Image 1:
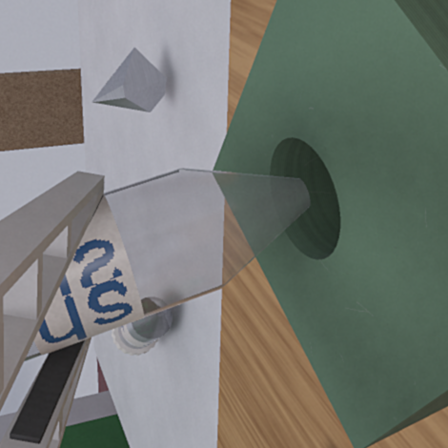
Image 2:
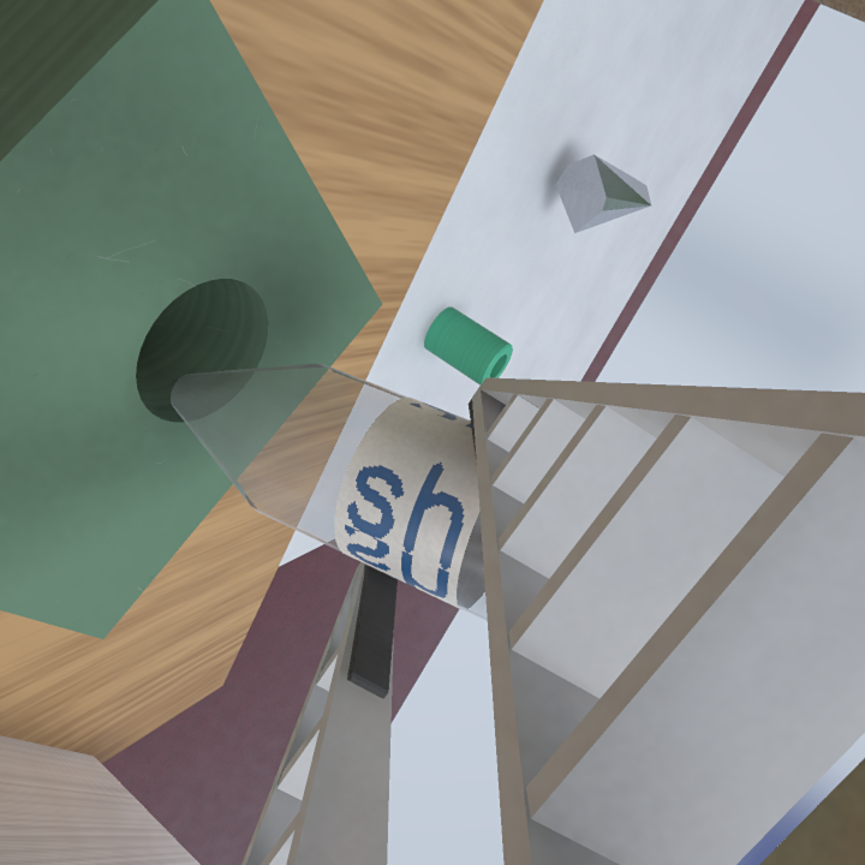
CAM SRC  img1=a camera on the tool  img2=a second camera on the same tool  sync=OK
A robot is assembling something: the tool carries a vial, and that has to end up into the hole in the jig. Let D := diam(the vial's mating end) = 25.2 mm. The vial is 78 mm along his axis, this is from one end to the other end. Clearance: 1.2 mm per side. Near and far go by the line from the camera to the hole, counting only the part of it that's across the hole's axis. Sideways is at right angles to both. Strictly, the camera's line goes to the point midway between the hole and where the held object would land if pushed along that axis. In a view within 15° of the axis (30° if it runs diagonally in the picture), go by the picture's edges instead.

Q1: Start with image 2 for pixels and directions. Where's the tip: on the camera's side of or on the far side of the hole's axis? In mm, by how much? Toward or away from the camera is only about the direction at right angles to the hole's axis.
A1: Camera's side, 2.8 mm

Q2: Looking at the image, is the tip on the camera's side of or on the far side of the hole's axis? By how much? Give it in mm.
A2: Camera's side, 2.8 mm

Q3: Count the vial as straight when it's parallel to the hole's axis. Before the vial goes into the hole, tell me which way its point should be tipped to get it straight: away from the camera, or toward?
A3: Away

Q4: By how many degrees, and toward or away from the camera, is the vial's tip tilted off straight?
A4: 4 degrees, toward the camera.

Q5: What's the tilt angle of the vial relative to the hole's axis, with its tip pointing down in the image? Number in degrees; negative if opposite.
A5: 12

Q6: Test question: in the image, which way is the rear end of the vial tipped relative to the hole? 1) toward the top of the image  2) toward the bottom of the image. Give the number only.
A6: 1
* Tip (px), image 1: (303, 192)
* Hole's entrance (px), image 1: (302, 199)
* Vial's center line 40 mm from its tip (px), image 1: (116, 257)
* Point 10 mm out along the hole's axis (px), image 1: (263, 210)
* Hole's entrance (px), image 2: (206, 352)
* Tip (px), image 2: (184, 392)
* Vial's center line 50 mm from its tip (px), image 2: (448, 505)
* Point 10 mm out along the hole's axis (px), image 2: (244, 379)
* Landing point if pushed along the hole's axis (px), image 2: (169, 380)
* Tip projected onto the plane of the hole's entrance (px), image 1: (319, 188)
